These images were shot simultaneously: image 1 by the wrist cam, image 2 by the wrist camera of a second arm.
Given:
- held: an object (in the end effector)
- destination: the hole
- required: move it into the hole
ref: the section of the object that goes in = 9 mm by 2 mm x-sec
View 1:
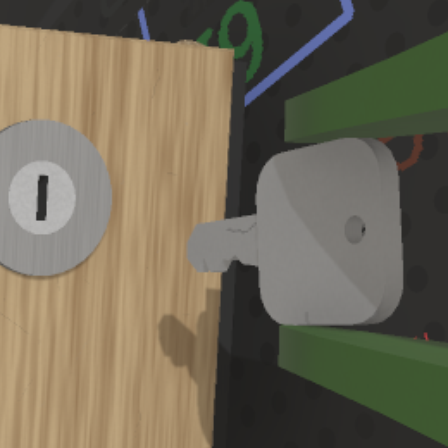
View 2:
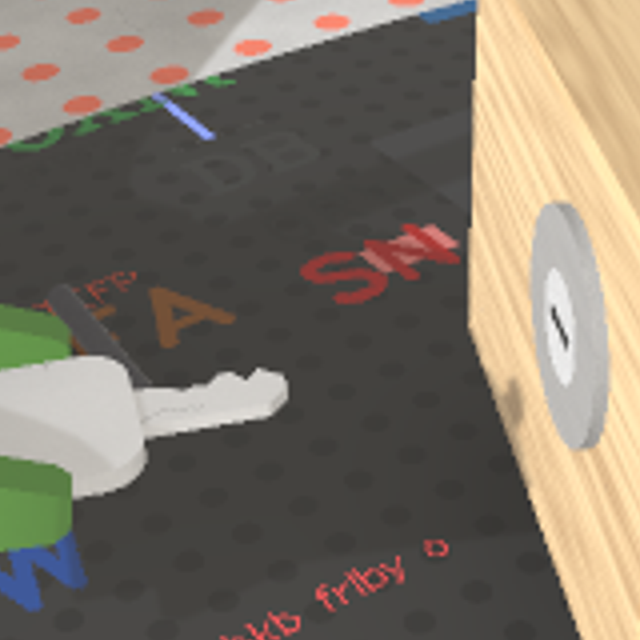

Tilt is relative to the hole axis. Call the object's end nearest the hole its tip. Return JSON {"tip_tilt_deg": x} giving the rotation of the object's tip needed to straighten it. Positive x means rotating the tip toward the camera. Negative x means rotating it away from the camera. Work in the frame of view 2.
{"tip_tilt_deg": 5}
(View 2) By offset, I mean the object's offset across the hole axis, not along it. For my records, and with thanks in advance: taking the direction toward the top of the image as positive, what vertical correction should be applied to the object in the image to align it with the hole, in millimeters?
+3 mm
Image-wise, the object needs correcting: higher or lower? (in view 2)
Higher
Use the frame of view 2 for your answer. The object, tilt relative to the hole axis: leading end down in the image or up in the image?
up
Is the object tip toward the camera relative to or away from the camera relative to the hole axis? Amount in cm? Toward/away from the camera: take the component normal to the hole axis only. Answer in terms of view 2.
away, 1.4 cm
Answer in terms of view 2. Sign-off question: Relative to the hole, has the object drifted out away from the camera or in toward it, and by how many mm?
Out away from the camera, 14 mm
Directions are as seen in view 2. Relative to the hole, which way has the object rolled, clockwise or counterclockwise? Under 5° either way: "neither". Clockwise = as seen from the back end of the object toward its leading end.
neither
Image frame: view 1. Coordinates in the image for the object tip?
(192, 251)
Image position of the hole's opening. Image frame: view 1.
(42, 197)
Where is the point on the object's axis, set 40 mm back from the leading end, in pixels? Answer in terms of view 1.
(356, 230)
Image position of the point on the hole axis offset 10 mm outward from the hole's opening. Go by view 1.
(66, 196)
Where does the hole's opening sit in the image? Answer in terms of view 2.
(559, 327)
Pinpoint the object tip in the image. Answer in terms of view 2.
(285, 386)
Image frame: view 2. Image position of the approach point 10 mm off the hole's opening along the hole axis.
(482, 335)
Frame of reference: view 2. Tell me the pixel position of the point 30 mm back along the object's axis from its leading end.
(61, 426)
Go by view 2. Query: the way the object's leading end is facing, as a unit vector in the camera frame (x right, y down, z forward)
[0.92, -0.19, 0.34]
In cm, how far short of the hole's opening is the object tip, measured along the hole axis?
3.5 cm
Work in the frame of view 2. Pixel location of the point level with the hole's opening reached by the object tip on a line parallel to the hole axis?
(538, 356)
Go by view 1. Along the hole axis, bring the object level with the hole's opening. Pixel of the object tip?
(89, 246)
